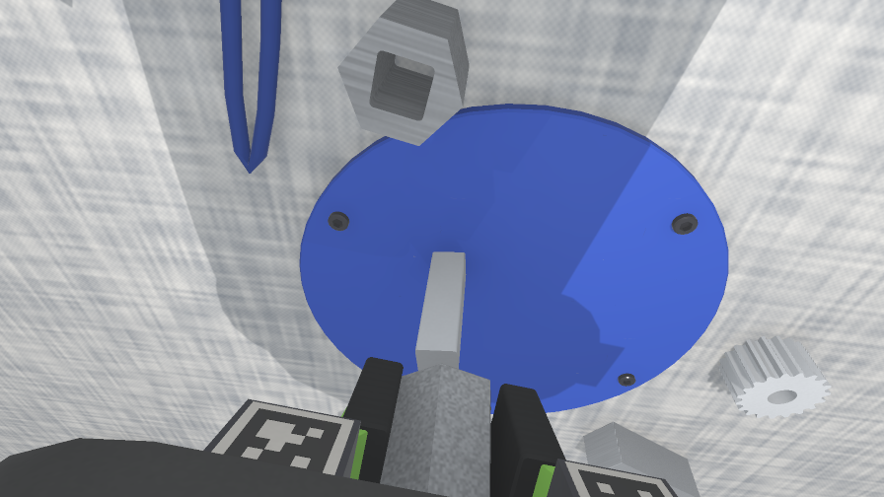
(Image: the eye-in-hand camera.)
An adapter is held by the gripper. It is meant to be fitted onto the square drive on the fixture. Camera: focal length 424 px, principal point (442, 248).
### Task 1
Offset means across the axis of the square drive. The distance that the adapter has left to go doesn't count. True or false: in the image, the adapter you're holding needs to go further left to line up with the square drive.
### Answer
True
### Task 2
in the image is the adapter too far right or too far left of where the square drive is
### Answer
too far right
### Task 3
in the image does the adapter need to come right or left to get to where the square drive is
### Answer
left
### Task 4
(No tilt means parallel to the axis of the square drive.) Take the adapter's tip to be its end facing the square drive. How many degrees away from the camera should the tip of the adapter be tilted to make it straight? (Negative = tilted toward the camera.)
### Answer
2°
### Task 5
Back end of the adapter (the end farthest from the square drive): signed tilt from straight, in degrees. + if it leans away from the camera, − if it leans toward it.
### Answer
2°
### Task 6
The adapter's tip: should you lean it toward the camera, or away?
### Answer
away
